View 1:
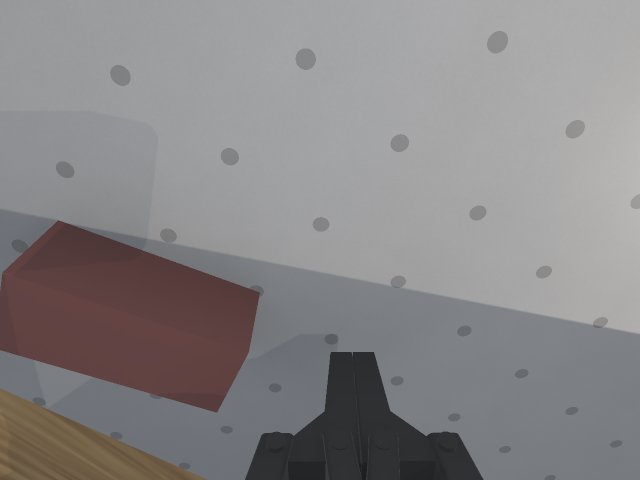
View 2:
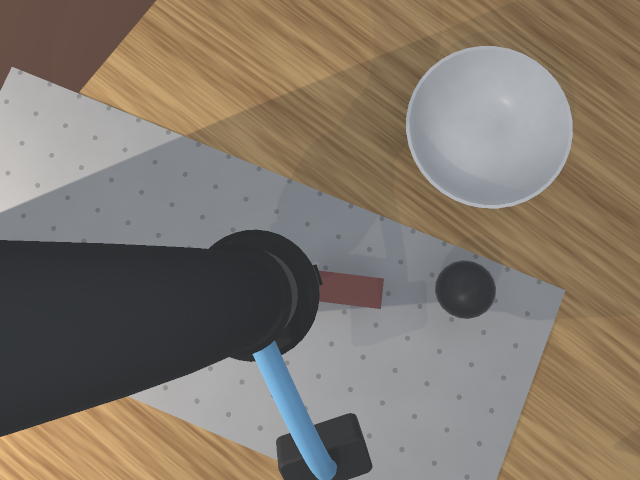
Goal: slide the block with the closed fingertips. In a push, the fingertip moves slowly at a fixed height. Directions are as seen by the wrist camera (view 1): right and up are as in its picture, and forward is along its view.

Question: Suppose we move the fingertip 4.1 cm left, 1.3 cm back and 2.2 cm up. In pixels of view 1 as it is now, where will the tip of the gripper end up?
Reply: (208, 309)

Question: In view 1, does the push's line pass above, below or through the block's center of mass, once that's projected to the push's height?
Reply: Above it

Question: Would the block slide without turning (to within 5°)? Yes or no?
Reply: No
